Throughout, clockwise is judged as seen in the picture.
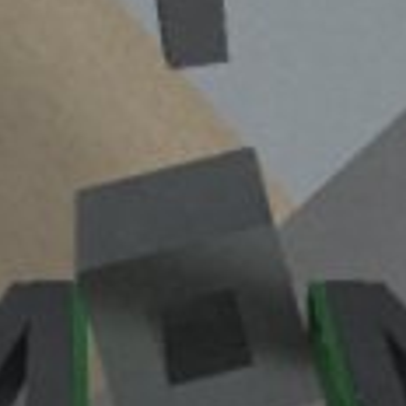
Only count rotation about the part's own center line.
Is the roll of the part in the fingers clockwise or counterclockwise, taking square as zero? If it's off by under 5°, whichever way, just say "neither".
Counterclockwise
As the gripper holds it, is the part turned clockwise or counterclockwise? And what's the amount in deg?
16° counterclockwise
